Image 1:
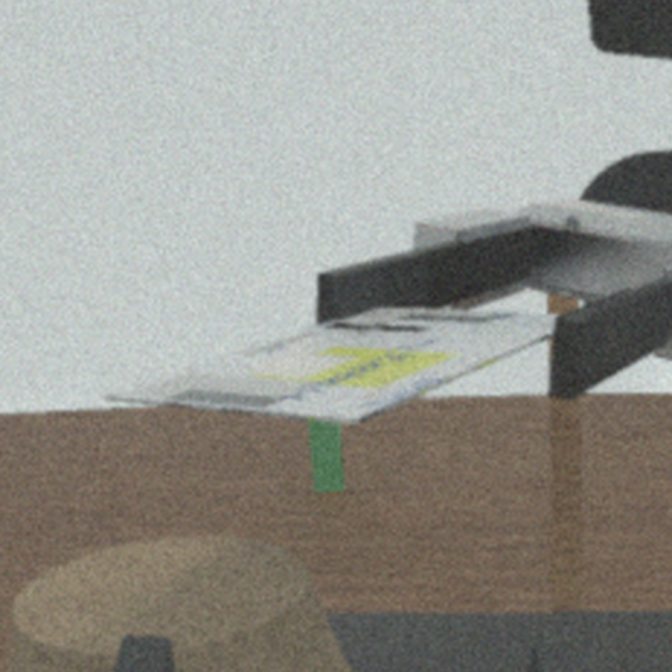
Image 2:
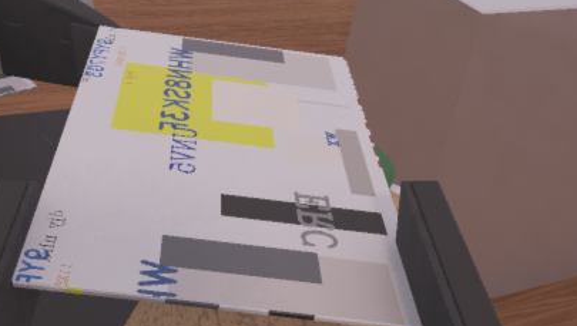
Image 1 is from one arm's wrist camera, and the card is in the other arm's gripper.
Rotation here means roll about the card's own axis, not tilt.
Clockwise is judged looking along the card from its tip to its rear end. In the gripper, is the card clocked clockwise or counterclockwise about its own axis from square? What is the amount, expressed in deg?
Counterclockwise, 8°
